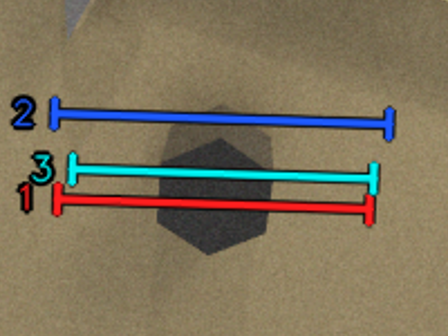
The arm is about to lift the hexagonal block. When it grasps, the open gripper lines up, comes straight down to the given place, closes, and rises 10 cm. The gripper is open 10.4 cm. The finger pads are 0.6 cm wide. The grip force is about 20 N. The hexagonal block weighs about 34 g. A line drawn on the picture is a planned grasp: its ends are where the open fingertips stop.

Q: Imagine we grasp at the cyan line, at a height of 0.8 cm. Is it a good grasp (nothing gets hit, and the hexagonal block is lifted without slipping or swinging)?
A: Yes
